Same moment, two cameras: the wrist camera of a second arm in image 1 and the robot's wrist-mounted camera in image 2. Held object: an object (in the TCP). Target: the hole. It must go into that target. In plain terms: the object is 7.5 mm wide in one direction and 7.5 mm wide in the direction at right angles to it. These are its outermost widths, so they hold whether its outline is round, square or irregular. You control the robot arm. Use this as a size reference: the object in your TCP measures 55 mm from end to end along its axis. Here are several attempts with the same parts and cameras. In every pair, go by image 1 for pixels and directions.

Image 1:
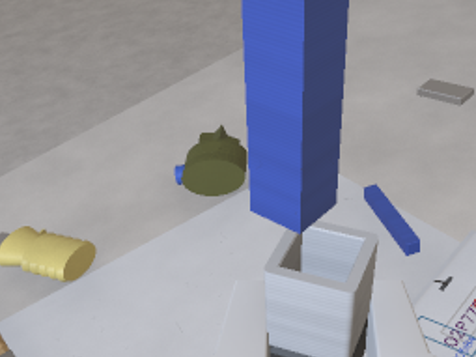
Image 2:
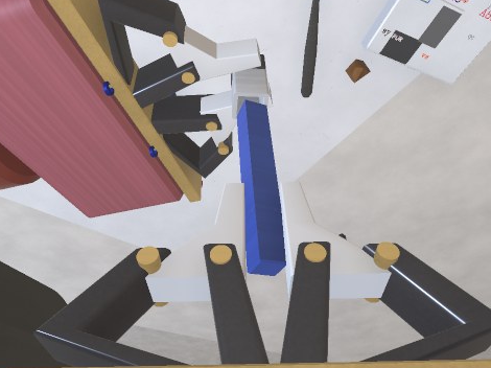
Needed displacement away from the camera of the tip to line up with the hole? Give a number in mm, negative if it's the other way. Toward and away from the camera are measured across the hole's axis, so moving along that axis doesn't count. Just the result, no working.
-0.9
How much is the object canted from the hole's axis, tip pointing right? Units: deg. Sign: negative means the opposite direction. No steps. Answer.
0
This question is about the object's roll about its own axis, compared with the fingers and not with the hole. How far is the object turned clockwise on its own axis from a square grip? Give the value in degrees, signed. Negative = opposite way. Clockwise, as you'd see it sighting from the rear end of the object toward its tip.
23
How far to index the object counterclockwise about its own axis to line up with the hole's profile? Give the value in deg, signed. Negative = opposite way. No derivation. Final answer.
17
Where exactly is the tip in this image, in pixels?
[293, 210]
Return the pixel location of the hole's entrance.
[322, 252]

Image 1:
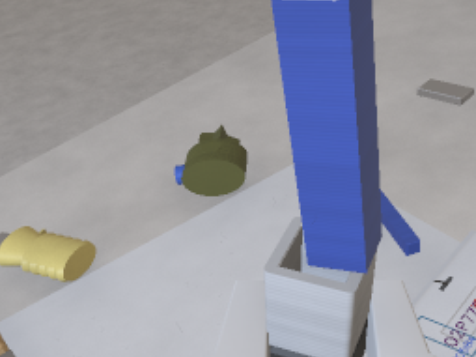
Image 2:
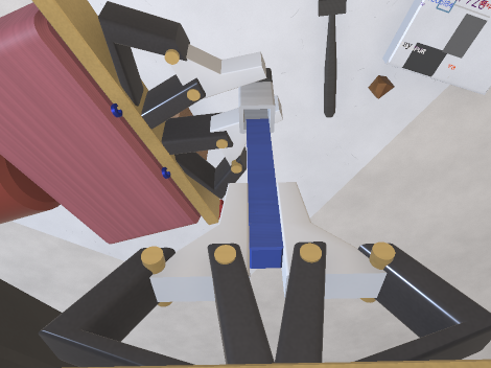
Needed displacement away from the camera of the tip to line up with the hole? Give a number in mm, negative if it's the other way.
0.6
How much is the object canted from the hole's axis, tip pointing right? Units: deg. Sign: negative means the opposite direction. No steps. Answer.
7
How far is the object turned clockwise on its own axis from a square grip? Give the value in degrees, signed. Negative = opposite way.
0
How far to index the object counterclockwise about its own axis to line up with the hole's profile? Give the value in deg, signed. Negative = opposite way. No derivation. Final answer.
0
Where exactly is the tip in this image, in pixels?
[345, 253]
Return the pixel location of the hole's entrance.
[322, 252]

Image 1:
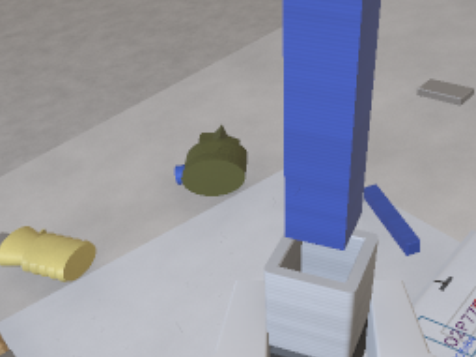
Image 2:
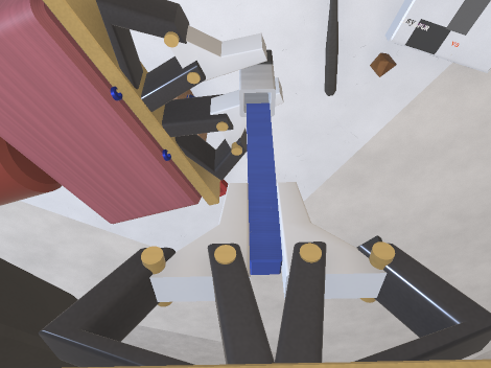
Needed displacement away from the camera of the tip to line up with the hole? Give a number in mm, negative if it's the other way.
0.0
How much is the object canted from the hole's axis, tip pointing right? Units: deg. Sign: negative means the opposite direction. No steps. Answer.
0
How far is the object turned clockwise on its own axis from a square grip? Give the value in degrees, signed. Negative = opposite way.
0
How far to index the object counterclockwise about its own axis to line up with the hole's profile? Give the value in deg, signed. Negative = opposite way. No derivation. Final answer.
0
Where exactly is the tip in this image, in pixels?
[323, 227]
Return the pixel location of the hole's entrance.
[322, 252]
